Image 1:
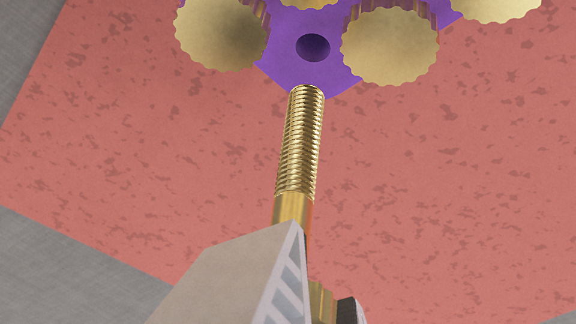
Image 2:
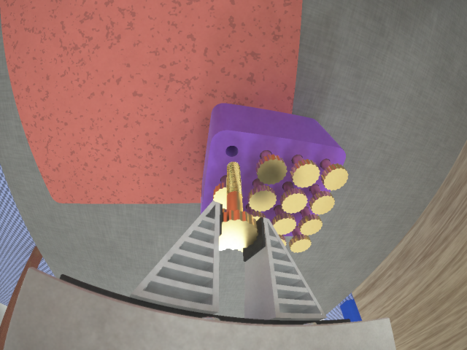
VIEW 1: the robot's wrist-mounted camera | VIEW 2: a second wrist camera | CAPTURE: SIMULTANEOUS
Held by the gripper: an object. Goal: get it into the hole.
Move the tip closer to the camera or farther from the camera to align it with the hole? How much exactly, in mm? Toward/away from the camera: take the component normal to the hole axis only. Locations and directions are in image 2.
Closer, 1 mm
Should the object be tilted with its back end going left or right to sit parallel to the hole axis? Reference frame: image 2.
Right
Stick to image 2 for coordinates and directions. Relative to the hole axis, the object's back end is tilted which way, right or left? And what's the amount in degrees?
Left, 3 deg
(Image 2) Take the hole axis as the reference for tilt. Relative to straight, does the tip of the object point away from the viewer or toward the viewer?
away
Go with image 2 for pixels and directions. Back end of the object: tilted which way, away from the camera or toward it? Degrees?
Toward the camera, 2°
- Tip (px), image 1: x=306, y=95
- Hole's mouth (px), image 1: x=312, y=48
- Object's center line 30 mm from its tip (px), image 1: x=292, y=207
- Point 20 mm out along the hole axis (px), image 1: x=302, y=103
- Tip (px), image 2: x=233, y=166
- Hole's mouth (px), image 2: x=231, y=151
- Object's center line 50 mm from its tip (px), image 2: x=235, y=227
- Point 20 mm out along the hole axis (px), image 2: x=234, y=167
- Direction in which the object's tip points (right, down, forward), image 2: [-0.02, -0.55, 0.83]
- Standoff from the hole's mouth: 18 mm
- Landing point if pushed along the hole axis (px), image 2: x=231, y=152
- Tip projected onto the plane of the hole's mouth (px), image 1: x=315, y=46
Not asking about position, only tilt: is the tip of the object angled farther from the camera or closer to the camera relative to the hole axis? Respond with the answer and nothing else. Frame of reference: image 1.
Closer
